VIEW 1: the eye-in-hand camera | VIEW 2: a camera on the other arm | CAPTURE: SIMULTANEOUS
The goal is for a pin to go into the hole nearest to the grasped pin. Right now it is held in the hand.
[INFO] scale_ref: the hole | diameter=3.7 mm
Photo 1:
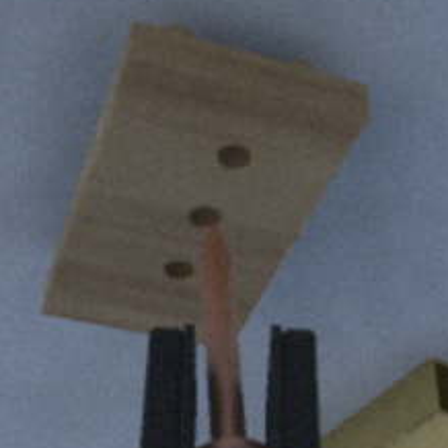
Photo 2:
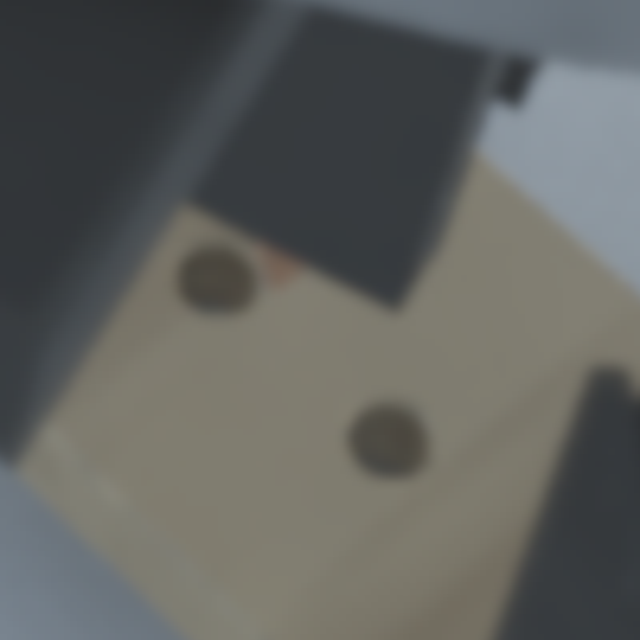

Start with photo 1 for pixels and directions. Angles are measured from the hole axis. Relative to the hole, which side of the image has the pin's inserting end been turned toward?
Left

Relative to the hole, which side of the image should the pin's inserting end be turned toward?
Right

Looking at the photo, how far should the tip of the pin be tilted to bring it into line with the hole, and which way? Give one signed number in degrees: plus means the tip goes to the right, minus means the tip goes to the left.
5°

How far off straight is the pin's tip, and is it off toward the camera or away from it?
2°, away from the camera

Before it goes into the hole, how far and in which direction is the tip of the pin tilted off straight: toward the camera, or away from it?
2° away from the camera

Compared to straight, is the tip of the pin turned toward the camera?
No

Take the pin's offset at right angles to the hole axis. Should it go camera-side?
No.

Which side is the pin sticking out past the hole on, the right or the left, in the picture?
right
